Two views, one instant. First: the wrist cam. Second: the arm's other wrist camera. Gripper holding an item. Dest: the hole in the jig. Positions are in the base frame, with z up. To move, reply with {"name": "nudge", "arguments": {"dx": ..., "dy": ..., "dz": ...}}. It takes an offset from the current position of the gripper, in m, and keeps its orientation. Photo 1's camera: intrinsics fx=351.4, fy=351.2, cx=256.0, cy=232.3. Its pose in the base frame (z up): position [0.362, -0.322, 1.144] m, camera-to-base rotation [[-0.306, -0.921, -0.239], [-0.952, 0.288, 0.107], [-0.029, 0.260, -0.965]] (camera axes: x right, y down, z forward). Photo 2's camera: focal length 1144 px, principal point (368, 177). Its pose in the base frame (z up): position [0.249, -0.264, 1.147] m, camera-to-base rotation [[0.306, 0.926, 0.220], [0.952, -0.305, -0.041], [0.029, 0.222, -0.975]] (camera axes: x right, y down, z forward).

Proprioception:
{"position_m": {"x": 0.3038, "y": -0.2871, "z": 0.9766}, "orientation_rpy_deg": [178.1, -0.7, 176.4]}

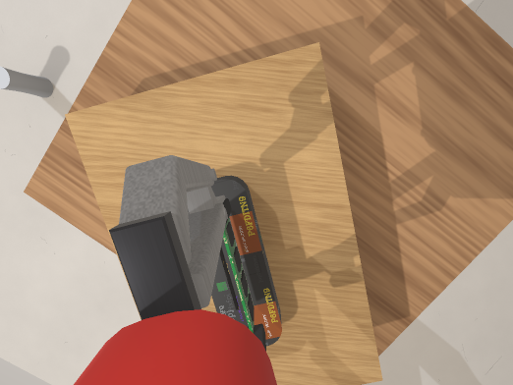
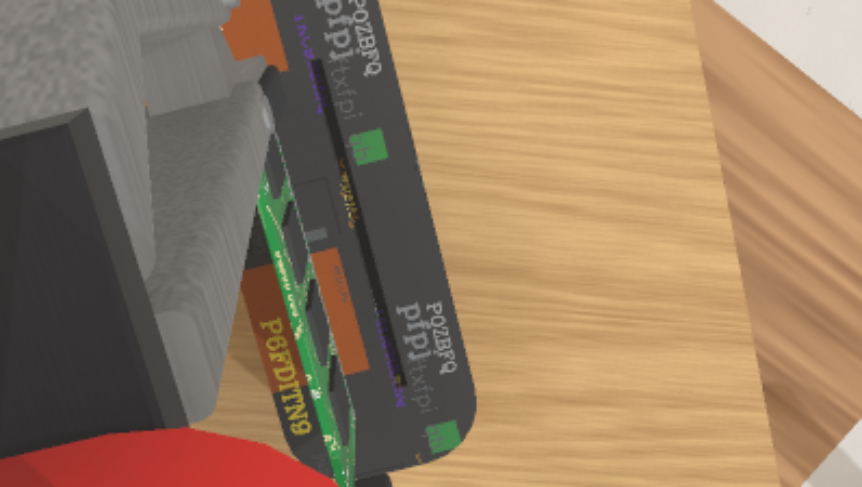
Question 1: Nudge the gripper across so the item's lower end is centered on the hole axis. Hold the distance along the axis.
{"name": "nudge", "arguments": {"dx": -0.0015, "dy": 0.0102, "dz": 0.0000}}

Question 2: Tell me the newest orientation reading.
[178.1, -0.7, 176.4]

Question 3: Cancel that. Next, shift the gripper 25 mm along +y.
{"name": "nudge", "arguments": {"dx": 0.0000, "dy": 0.0250, "dz": 0.0000}}
